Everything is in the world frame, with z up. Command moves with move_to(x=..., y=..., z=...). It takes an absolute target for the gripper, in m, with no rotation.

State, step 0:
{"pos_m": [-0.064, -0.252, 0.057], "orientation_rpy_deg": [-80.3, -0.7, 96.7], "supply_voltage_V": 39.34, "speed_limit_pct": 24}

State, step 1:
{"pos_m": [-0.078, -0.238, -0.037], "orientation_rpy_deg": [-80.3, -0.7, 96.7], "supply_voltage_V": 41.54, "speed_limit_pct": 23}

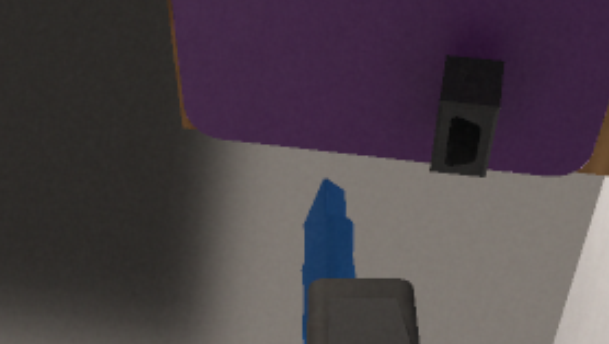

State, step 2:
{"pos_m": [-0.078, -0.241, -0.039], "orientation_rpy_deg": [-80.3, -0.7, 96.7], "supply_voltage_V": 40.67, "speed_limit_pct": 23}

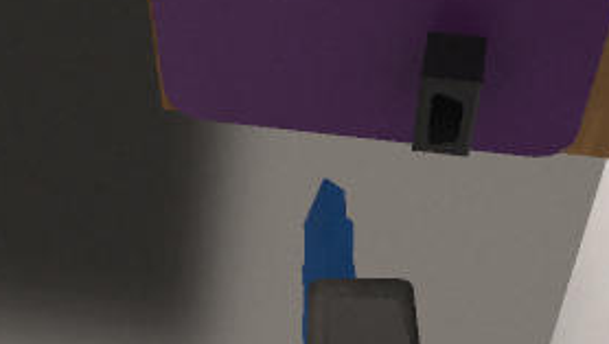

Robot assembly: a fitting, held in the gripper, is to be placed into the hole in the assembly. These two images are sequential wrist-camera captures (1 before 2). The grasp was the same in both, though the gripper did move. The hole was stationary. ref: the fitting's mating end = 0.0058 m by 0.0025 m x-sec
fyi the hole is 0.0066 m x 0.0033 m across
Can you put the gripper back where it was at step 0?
move_to(x=-0.064, y=-0.252, z=0.057)

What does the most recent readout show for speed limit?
23%
